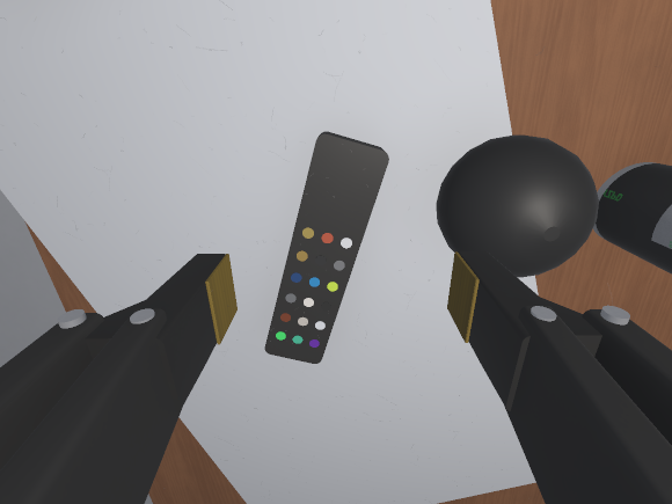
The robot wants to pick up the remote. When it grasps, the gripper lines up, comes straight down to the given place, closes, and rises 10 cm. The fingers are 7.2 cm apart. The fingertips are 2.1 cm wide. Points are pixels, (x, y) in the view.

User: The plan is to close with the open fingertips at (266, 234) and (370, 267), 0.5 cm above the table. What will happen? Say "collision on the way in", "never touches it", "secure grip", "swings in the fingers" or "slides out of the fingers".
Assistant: secure grip
